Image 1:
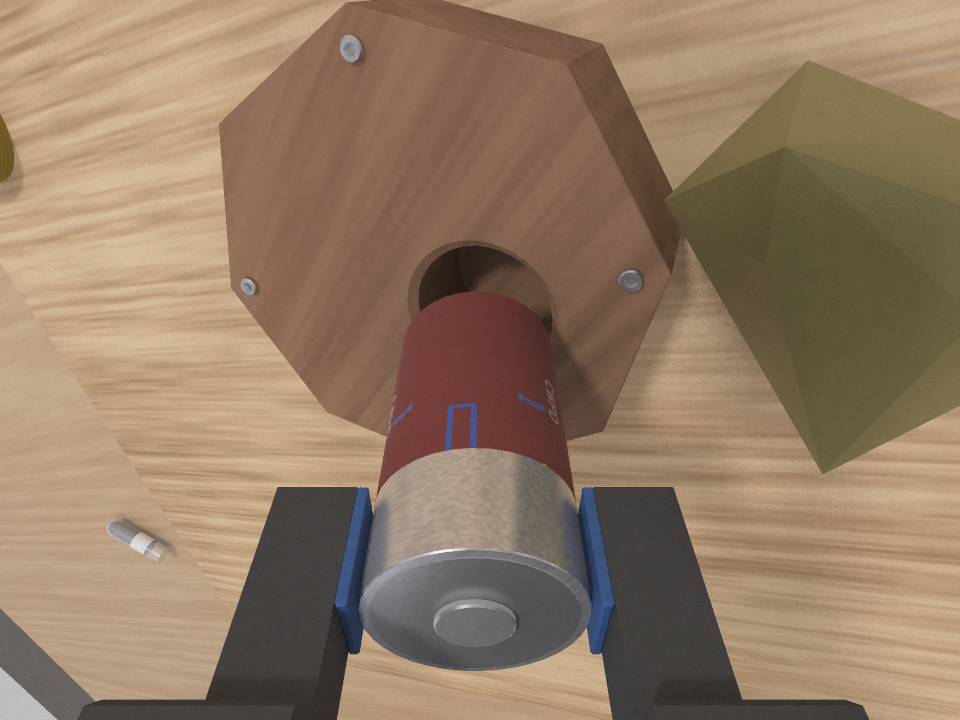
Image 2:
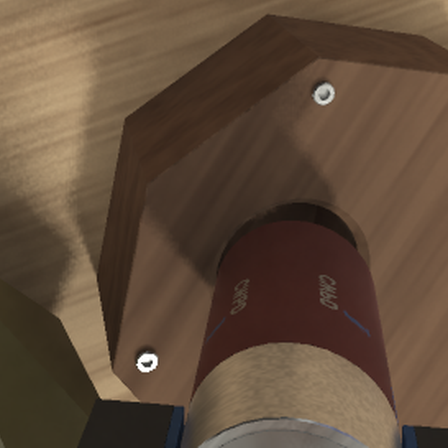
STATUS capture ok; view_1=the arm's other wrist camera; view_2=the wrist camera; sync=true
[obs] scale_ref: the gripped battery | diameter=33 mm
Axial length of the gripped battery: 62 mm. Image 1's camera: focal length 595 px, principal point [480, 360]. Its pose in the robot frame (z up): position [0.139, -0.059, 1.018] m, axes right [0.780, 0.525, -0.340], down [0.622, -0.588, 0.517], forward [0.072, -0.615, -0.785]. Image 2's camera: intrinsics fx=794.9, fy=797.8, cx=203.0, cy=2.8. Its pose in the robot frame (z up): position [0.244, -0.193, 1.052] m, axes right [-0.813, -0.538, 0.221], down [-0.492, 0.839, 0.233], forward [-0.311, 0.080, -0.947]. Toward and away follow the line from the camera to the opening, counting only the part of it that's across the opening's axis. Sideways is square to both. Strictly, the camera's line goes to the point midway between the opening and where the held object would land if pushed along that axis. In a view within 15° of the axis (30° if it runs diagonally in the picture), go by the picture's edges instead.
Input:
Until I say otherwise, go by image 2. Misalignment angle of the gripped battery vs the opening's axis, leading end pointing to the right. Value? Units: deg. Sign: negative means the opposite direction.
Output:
15

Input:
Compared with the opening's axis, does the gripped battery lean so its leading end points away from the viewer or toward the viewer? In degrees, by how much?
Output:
away, 14°

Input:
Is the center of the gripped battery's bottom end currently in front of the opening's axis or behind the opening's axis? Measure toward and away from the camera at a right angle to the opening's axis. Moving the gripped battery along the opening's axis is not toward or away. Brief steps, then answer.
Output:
Image 2: leading end at [294, 294], opening at [291, 276]
Image 1: leading end at [476, 354], opening at [480, 316]
Let g be the gap along the axis, d the offset away from image 2's camera, and s the offset to the right in image 2
s ≈ -1.4 mm
In image 2 it looks 3.4 mm out along the axis: 0.61 g + 0.79 d = 3.4
In image 1 it looks 7.1 mm out along the axis: 0.57 g - 0.43 d + 0.7 s = 7.1
Solving: g = 11.0 mm, d = -4.2 mm
So: in front

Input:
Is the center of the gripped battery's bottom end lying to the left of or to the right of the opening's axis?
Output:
left
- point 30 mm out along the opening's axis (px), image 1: [428, 387]
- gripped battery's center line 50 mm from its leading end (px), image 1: [475, 551]
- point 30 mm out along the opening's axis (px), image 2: [343, 365]
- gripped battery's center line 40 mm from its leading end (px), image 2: [291, 425]
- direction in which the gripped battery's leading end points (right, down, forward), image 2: [0.12, -0.16, 0.98]
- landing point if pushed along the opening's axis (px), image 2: [278, 265]
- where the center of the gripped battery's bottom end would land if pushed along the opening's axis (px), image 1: [492, 330]

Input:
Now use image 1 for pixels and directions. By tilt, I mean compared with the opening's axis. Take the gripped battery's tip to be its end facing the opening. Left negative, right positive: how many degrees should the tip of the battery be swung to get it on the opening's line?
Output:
20°
